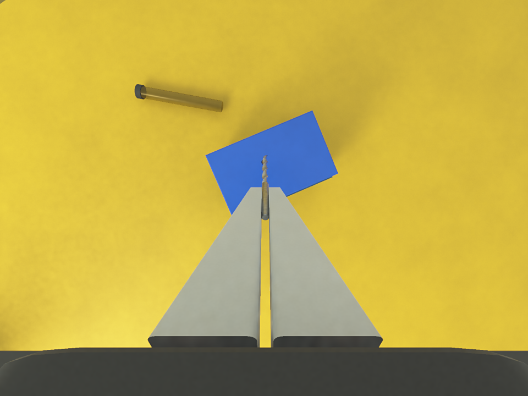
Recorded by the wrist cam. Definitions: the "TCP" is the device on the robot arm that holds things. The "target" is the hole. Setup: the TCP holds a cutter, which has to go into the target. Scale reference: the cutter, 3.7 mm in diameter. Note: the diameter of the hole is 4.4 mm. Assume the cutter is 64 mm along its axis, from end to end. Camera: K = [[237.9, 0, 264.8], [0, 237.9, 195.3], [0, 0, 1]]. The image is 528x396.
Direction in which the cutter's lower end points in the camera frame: [0.00, -0.57, 0.82]
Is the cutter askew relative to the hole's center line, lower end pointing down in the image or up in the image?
Up
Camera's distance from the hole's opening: 17.9 cm
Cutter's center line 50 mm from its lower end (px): [265, 199]
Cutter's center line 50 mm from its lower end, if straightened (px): [270, 142]
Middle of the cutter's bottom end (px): [265, 156]
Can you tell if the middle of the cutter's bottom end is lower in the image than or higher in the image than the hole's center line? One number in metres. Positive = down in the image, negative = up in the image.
-0.0019
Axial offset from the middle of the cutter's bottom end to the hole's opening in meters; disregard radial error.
Unclear when looking along the axis: roughly 0.0020 to 0.0210 m. A look from the side would settle it.
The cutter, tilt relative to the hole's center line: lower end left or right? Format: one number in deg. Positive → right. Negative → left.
2
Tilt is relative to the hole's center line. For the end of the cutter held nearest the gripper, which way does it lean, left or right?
left
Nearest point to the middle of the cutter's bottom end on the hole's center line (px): [265, 159]
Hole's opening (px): [264, 162]
